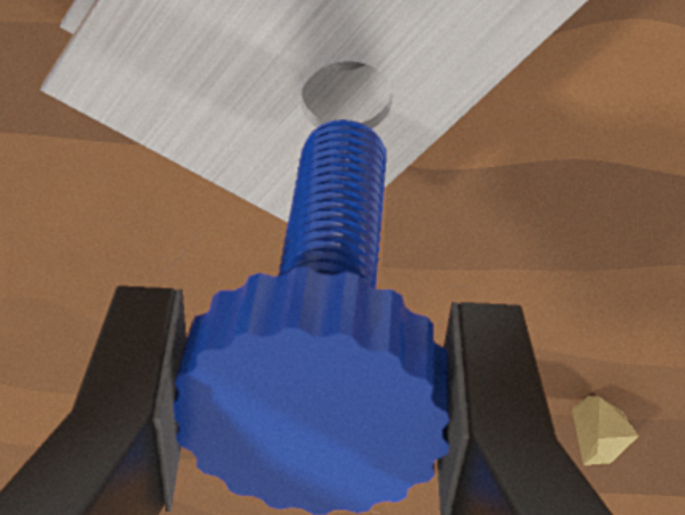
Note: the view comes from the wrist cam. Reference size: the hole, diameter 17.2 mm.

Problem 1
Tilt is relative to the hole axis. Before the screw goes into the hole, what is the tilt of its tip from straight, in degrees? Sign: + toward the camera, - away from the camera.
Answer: -6°

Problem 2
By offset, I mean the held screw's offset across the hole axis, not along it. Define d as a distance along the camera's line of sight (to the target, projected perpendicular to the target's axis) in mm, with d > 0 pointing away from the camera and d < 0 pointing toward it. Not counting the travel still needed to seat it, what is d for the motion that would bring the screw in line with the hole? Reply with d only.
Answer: -5.3

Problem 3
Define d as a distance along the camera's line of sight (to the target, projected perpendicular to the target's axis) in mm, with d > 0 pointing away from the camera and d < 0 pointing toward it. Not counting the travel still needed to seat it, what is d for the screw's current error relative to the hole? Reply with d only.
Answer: 5.3

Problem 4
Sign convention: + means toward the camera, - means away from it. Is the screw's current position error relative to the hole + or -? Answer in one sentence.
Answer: The error is -.

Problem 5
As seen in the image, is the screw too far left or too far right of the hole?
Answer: Too far left

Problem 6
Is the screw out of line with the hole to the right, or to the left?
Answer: left

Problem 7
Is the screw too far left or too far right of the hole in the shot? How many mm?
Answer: Left, 0.7 mm

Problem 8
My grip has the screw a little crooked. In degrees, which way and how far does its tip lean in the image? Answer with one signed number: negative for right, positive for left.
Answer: -5°

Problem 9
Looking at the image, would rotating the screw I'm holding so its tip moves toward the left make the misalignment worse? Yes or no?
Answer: No
